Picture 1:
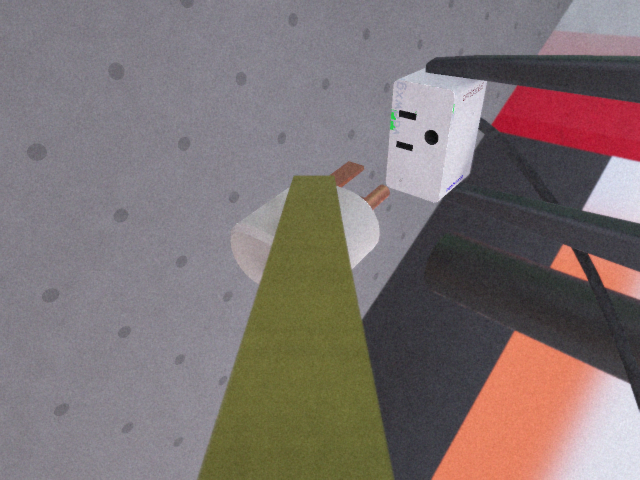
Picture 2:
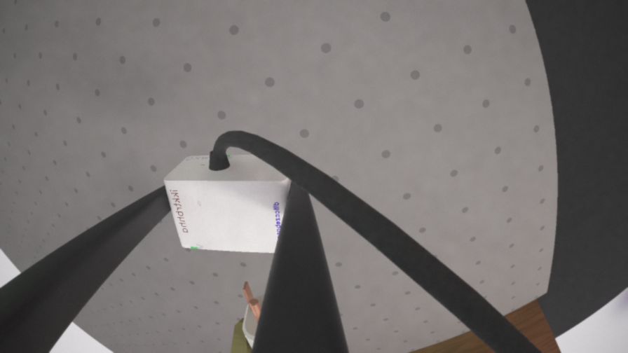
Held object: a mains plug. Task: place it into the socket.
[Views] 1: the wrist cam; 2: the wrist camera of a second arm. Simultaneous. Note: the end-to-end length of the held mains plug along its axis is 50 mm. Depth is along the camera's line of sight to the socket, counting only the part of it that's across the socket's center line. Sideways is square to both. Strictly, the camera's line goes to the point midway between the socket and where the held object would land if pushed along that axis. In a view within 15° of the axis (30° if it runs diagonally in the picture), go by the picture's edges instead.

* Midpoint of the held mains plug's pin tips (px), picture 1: (369, 185)
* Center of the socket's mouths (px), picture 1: (417, 133)
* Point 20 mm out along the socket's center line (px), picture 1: (390, 150)
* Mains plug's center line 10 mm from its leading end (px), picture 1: (352, 199)
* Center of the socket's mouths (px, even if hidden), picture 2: (230, 232)
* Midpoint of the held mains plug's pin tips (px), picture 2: (255, 292)
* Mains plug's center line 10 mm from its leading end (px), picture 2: (259, 305)
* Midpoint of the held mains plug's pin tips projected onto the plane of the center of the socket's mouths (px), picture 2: (244, 235)
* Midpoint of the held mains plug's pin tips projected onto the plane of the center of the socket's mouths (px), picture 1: (420, 151)
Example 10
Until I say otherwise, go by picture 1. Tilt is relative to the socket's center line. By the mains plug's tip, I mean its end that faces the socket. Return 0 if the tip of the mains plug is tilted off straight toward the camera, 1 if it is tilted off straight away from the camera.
0
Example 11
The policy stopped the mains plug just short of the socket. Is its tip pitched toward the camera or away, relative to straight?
Its tip is pitched toward the camera.
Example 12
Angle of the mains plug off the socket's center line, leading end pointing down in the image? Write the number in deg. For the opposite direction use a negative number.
-4.3
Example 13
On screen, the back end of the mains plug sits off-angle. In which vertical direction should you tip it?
Up
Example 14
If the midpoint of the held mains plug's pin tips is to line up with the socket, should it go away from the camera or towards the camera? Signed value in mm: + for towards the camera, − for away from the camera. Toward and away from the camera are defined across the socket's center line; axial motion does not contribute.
3.0
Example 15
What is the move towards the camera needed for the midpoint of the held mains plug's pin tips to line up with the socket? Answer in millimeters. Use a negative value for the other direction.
3.0
